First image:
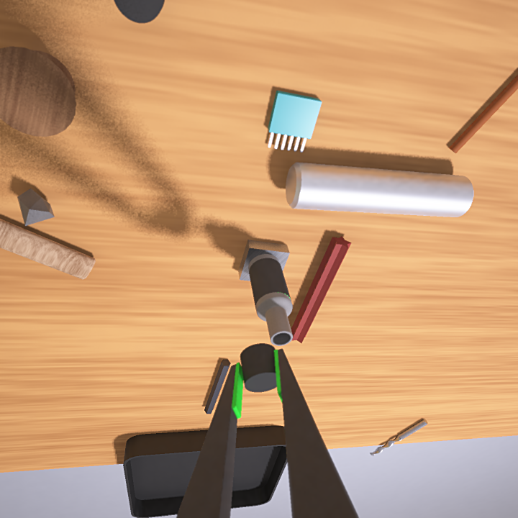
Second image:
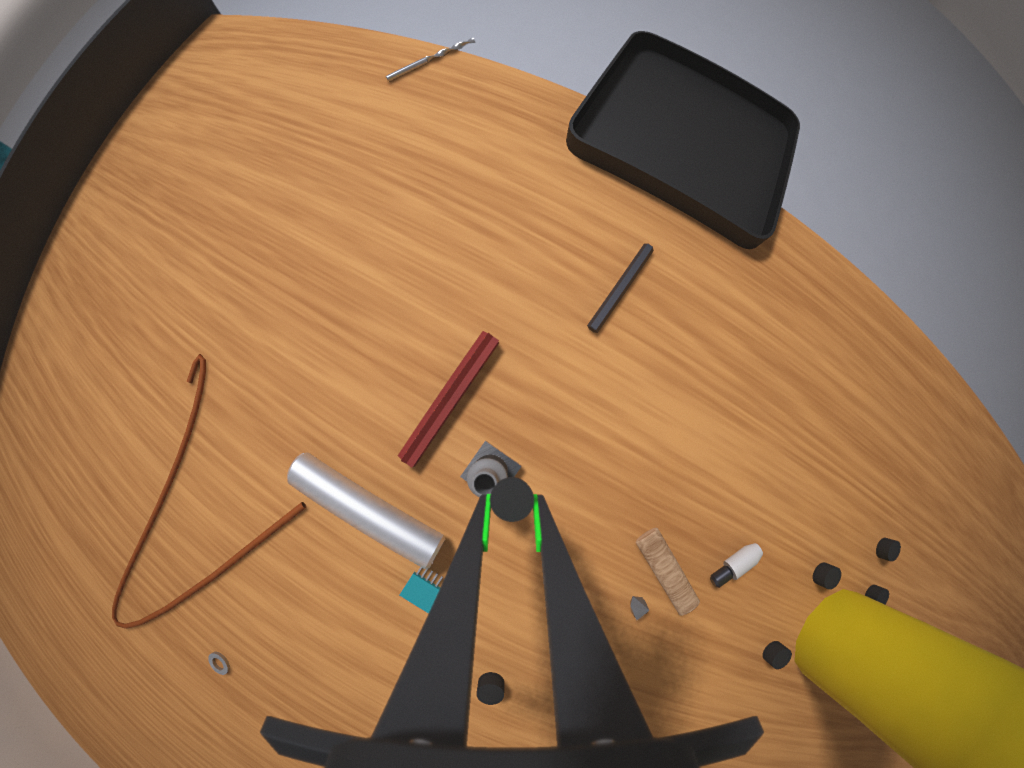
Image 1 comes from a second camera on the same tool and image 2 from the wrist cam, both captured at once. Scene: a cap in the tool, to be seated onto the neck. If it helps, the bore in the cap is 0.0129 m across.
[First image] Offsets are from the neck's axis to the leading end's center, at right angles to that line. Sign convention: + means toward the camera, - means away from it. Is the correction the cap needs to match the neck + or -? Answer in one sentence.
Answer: The correction is -.
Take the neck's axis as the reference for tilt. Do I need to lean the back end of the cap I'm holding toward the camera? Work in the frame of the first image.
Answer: Yes.
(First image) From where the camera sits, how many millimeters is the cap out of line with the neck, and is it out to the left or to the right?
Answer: 13.1 mm, to the left
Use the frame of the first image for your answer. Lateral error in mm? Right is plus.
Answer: -13.1 mm
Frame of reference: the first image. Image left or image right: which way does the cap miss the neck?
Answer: Image left
